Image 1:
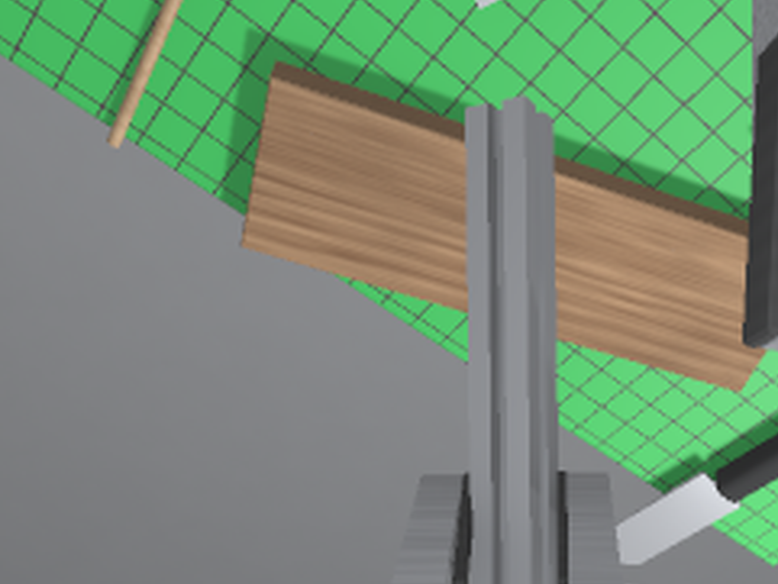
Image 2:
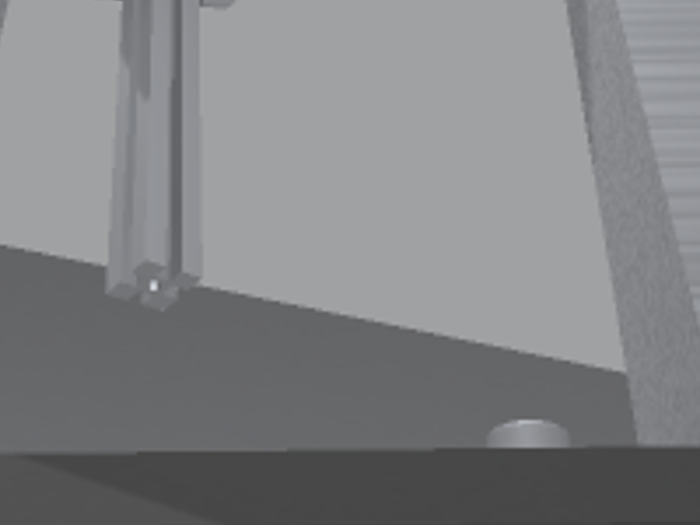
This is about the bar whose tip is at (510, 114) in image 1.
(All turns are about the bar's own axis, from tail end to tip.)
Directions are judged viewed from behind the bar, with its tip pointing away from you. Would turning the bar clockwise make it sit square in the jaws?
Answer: yes

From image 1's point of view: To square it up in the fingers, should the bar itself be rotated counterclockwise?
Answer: no
